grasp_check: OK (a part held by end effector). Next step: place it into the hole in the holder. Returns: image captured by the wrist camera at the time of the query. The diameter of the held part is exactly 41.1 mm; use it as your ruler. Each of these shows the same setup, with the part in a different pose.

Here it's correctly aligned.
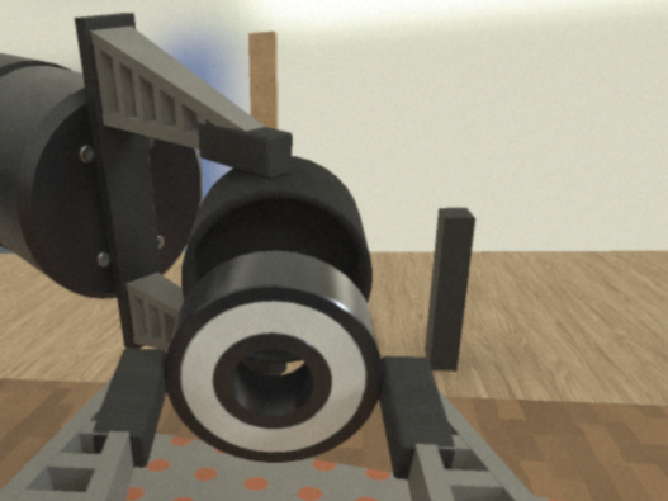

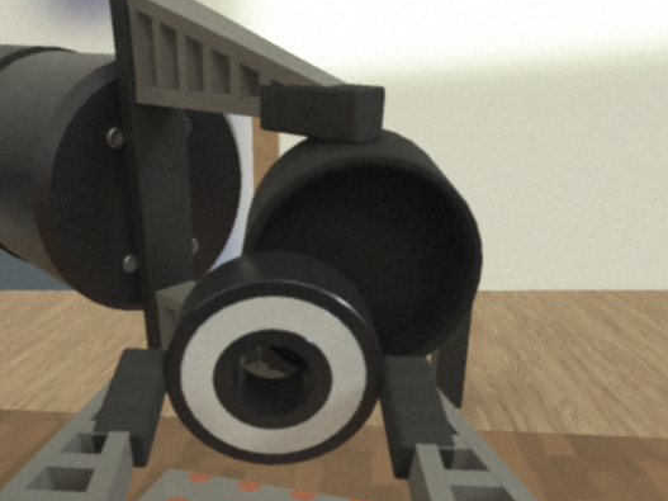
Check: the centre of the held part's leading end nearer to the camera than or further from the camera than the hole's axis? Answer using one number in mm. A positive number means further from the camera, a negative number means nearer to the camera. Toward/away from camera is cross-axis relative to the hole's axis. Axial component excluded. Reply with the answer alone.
+12
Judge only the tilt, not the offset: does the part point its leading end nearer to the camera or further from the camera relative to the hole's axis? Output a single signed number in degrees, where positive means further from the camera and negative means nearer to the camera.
0
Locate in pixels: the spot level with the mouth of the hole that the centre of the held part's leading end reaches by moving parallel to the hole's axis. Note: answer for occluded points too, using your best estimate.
[272, 345]
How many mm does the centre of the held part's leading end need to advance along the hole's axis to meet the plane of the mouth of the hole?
0 mm

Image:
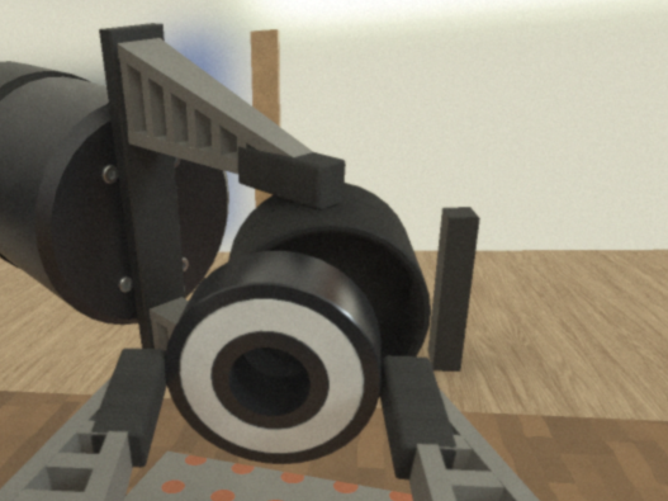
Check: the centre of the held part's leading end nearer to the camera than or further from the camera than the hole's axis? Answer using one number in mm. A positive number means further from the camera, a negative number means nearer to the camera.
-2
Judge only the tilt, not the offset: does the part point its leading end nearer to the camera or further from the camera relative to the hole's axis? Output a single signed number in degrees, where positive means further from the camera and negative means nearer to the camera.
+2
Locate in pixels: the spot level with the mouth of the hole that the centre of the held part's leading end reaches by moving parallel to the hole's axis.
[278, 319]
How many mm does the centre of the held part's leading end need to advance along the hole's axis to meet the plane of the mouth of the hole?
11 mm

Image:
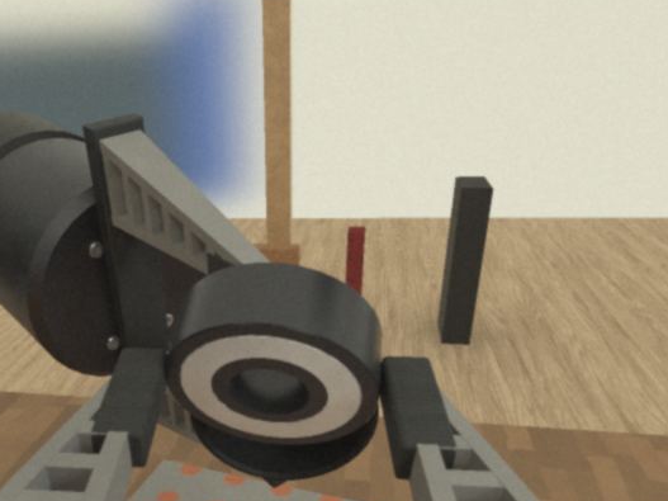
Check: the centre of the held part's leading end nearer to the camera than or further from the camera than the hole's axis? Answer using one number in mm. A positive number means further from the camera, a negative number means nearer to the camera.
-30
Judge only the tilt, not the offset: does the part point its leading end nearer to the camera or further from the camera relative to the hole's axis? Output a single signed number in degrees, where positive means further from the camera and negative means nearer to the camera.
-17
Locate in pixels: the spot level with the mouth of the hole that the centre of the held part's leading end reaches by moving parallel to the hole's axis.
[279, 313]
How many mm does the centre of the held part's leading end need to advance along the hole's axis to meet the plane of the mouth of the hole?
8 mm

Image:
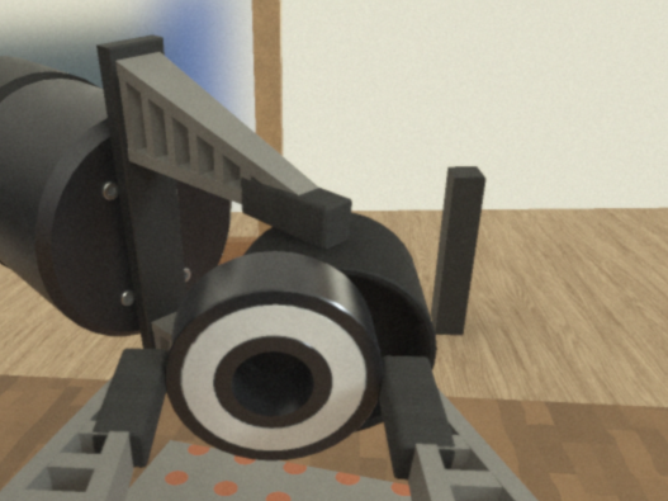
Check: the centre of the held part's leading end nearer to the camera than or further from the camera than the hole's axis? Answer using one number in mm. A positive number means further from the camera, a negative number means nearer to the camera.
-9
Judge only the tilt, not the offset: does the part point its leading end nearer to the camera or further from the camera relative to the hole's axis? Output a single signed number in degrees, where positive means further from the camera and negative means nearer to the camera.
+1
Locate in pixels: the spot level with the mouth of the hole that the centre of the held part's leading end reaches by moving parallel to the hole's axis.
[272, 330]
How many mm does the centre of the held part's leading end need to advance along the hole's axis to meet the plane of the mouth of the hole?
5 mm

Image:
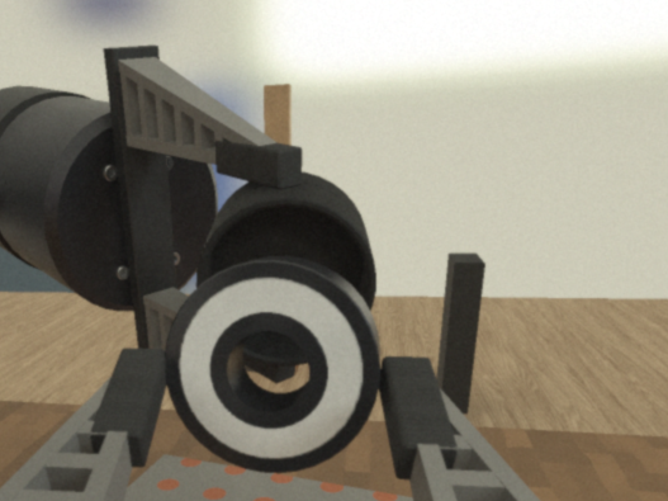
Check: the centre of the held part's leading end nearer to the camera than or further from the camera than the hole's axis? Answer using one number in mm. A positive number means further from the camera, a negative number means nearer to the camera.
0
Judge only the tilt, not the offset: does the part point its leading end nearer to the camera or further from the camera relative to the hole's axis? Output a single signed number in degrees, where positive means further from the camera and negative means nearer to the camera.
+17
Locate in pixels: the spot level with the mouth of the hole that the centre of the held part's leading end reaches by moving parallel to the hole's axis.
[283, 289]
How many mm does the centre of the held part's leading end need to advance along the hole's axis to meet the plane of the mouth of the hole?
35 mm

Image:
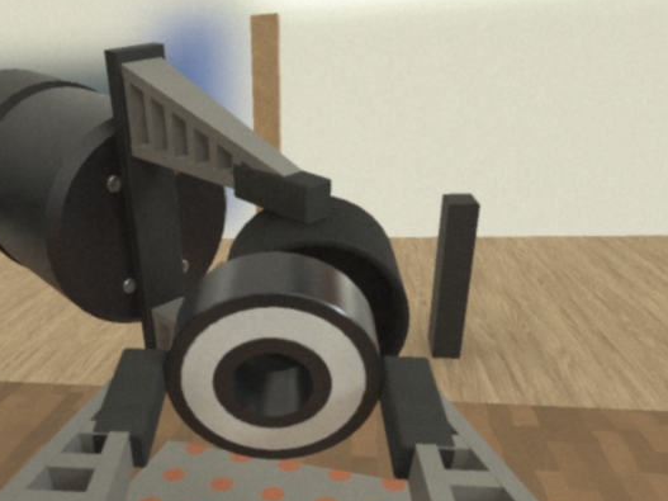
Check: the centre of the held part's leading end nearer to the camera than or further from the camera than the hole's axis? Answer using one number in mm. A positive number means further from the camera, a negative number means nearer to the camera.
-10
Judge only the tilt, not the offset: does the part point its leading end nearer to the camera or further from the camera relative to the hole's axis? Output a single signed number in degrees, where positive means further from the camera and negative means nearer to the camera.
-3
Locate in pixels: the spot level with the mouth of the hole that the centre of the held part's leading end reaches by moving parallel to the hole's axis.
[275, 292]
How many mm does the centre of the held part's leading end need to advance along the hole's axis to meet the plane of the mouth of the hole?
21 mm
